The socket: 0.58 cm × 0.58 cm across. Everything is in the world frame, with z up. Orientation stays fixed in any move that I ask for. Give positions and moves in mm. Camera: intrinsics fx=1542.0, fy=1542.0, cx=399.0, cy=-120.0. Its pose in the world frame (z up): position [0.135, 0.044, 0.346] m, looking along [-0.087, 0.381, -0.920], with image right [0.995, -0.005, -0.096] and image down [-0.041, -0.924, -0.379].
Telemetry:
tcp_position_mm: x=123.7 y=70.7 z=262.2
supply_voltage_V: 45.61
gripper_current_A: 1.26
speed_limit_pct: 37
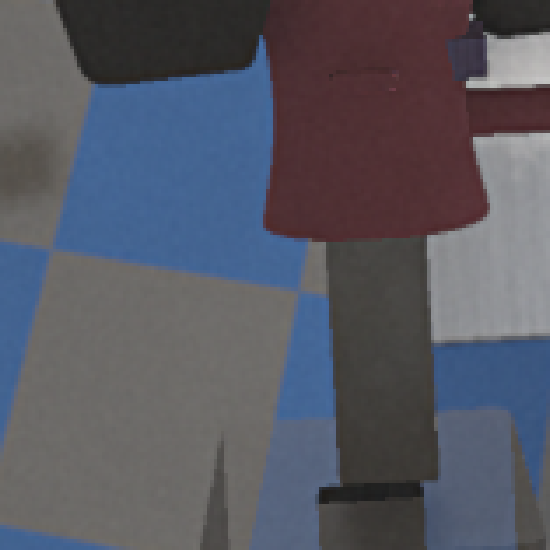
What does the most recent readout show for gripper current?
1.26 A
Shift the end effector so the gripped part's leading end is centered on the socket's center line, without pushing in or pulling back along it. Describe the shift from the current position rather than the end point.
x=-1.2 y=-0.2 z=0.3
